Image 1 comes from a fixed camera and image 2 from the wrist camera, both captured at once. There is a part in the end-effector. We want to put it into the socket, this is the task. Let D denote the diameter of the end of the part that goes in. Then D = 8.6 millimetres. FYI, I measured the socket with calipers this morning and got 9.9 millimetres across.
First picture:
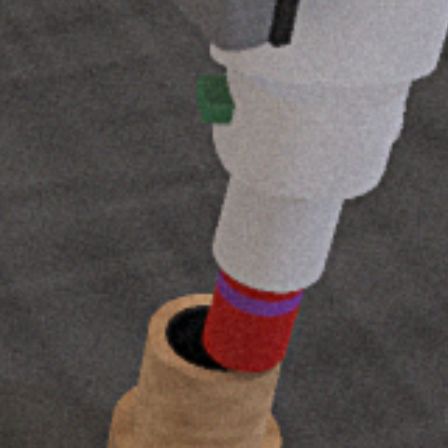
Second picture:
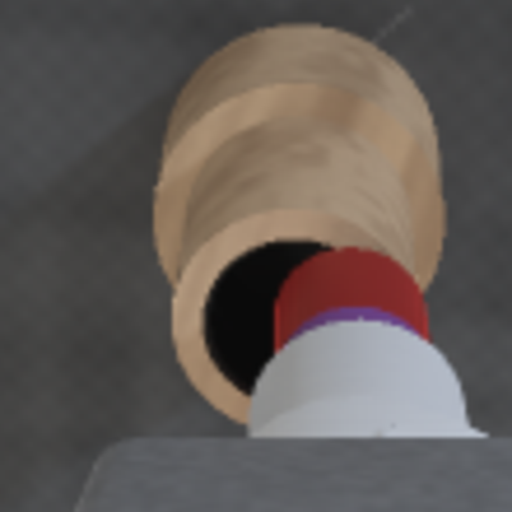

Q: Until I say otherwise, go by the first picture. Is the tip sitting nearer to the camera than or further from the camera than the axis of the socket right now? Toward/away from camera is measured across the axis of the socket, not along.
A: nearer
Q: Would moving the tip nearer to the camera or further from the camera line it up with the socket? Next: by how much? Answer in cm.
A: further, 0.17 cm
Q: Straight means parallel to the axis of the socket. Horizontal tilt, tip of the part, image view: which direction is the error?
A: Left
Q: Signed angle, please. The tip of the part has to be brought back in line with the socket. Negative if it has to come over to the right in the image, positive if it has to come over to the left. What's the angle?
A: -2°
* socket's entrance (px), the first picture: (216, 337)
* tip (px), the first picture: (243, 346)
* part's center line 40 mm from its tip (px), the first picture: (328, 38)
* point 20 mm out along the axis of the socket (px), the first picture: (247, 189)
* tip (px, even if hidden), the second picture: (350, 316)
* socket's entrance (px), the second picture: (295, 326)
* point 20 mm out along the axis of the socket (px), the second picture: (287, 509)
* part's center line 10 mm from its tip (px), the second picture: (355, 397)
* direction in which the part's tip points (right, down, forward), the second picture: [-0.03, -0.61, 0.79]
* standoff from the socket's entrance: 0.11 cm
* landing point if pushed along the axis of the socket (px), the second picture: (350, 307)
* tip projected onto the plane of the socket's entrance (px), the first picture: (241, 353)
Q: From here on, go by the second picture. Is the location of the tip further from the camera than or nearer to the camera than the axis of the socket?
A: nearer
